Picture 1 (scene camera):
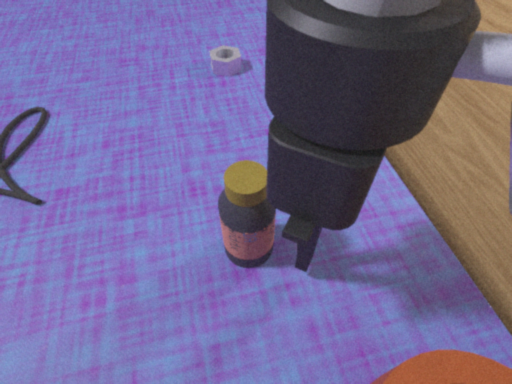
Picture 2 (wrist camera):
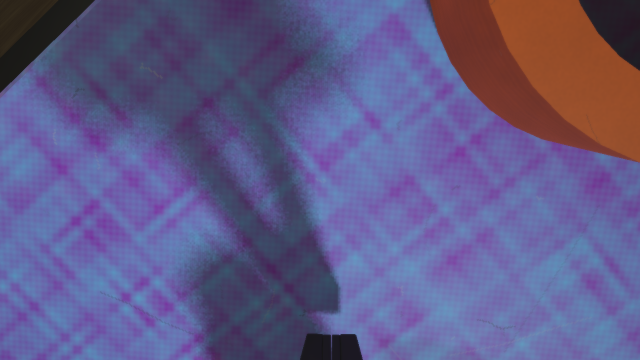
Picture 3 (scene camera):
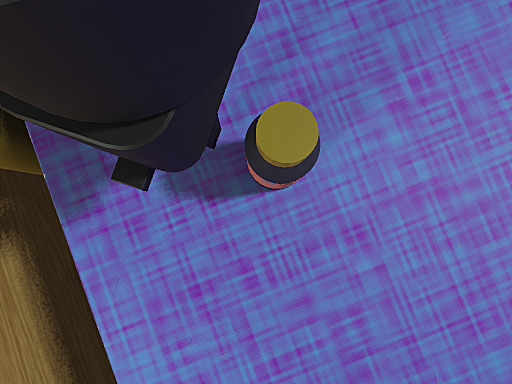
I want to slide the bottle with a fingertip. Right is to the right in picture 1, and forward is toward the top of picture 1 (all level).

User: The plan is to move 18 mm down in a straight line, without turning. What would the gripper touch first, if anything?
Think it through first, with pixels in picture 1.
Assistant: Path of the gripper's tip: [304, 261] to [301, 272]
Height above the table: 13 mm to -5 mm
After 14 mm, a finger hits the table at [306, 274].
Answer: The table
